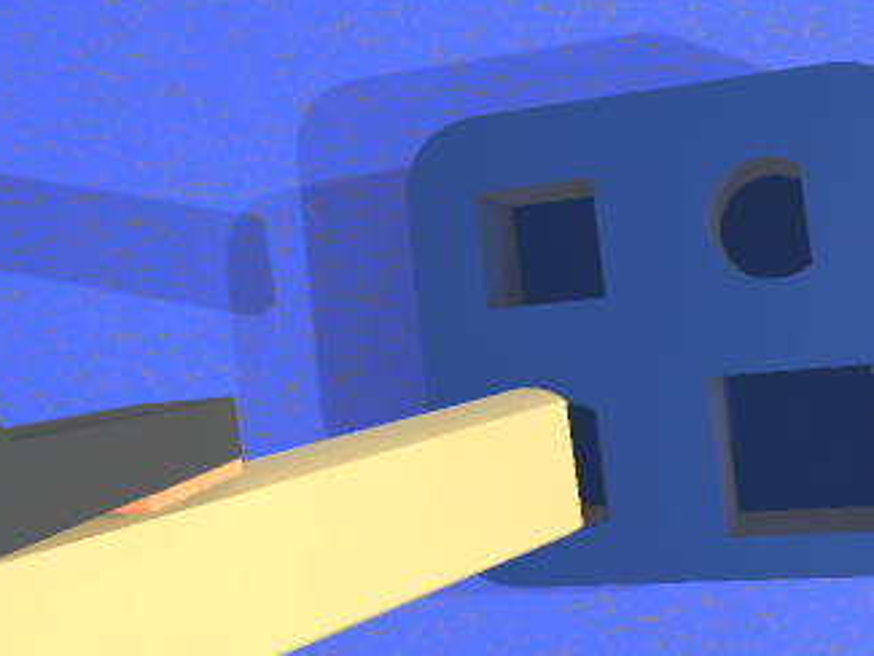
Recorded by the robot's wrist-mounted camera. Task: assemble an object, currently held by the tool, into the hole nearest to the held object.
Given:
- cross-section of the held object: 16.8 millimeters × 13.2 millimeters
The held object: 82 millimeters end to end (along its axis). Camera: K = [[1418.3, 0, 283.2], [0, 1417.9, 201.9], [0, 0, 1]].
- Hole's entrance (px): (563, 466)
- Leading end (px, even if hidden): (540, 461)
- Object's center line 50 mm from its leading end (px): (225, 569)
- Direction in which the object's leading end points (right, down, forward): [0.67, -0.05, 0.74]
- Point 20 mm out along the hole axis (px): (535, 481)
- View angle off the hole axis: 12 degrees

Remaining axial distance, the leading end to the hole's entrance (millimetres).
Can't tell exactly from nearly end-on: probably 21 to 43 mm. A look from the side would settle it.
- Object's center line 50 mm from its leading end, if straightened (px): (417, 521)
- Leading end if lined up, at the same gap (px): (500, 500)
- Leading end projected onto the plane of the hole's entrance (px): (596, 434)

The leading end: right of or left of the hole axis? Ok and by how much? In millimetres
Right, 4.6 mm

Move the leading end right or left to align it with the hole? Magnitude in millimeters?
Left, 4.6 mm

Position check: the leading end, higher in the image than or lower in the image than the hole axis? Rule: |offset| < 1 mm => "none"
Higher

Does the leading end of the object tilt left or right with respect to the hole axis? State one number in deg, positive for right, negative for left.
21

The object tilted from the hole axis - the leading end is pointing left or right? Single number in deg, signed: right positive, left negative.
21

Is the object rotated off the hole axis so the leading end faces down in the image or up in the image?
Up

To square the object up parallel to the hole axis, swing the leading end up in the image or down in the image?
Down
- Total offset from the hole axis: 6.4 mm
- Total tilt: 22 degrees
